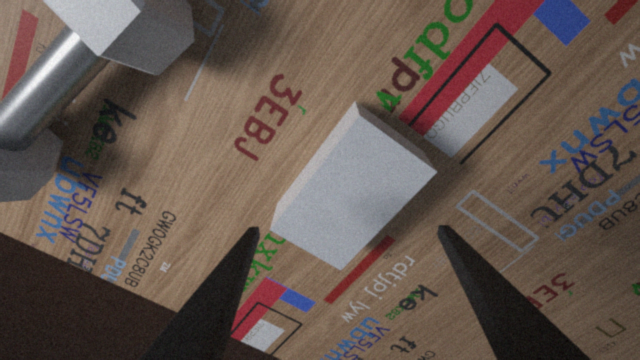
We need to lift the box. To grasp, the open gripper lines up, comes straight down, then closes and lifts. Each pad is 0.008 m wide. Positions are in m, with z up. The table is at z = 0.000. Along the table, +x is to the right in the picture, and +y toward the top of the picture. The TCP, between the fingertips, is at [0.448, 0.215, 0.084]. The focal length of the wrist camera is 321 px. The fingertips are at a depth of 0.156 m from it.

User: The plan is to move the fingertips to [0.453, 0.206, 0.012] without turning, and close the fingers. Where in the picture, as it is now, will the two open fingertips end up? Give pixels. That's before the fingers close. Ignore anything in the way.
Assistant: [287, 181] and [410, 179]

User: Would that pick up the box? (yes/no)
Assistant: yes

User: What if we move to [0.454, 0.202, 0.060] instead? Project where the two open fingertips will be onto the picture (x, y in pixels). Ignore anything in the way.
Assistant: [279, 225] and [430, 223]

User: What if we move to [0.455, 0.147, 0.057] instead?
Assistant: [286, 292] and [418, 291]
